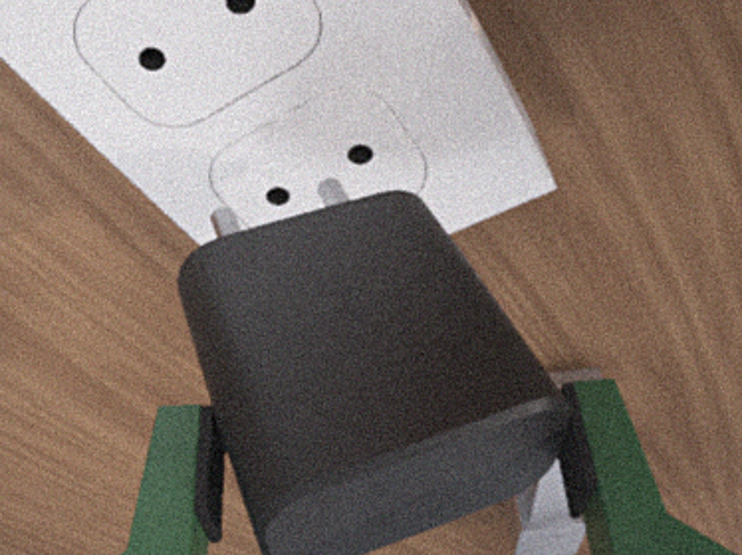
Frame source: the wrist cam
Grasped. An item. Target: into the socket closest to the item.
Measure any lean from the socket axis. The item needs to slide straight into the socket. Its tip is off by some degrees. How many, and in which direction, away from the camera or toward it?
5 degrees, away from the camera.

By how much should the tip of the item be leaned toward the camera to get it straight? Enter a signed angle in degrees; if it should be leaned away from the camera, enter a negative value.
5°

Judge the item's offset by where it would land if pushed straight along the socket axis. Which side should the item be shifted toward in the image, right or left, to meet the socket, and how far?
Right, 7.7 mm

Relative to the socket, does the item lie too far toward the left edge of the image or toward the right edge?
It lies too far toward the left edge.

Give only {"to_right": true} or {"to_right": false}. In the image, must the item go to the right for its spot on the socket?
{"to_right": true}

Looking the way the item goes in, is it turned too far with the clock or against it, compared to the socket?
With it

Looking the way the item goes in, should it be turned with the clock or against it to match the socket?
Against it

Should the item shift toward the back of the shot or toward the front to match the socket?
Toward the back

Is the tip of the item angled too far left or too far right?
Too far left
